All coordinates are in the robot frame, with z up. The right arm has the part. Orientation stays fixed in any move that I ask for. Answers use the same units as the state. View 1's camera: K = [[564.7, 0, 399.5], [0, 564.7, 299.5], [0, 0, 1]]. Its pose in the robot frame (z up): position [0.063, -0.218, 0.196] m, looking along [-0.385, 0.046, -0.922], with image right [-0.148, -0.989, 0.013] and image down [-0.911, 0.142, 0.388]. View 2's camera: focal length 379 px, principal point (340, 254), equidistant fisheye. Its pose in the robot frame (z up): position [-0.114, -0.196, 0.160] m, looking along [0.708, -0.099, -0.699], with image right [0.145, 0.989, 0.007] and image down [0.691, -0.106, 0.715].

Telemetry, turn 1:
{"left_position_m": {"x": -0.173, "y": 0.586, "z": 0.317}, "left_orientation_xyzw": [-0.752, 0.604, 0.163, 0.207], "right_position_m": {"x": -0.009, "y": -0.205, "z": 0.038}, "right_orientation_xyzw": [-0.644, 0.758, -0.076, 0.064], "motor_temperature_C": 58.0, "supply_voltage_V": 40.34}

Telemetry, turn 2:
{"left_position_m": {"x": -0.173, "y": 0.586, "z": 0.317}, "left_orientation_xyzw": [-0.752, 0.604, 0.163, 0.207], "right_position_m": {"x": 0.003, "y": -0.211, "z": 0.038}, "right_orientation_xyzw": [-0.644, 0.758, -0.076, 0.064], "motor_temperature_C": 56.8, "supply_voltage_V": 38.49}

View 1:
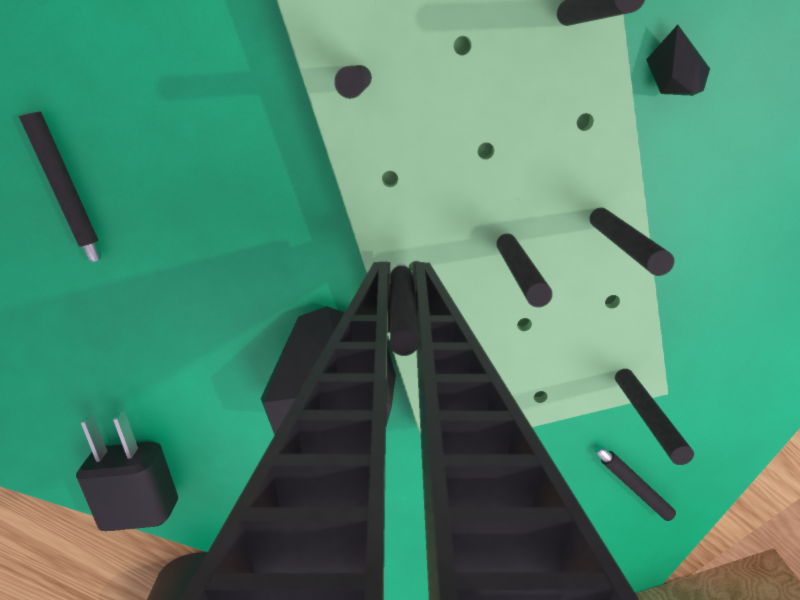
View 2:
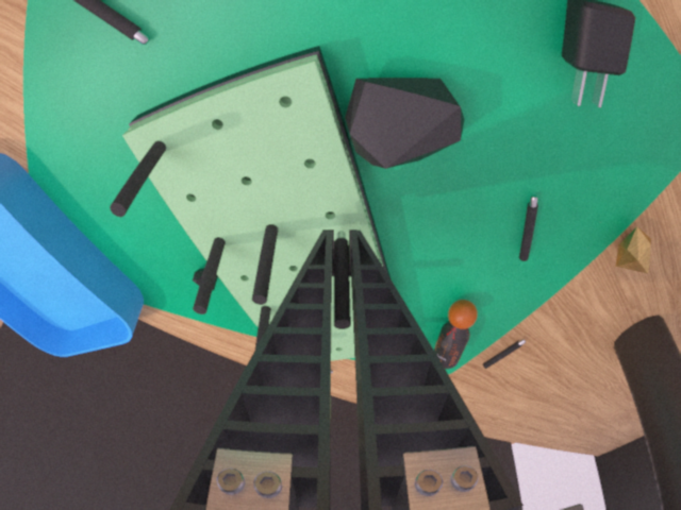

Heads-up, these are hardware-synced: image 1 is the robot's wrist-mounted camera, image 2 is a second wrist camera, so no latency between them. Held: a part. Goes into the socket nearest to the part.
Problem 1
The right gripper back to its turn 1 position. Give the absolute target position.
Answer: {"x": -0.009, "y": -0.205, "z": 0.038}
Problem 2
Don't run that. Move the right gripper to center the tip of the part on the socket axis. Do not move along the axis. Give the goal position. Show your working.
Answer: Now at {"x": 0.003, "y": -0.211, "z": 0.038}
Move by {"x": -0.004, "y": -0.005, "z": 0.000}
x: 0.003 - 0.004 = -0.001
y: -0.211 - 0.005 = -0.216
z: 0.038 + 0.000 = 0.038
So: {"x": -0.001, "y": -0.216, "z": 0.038}
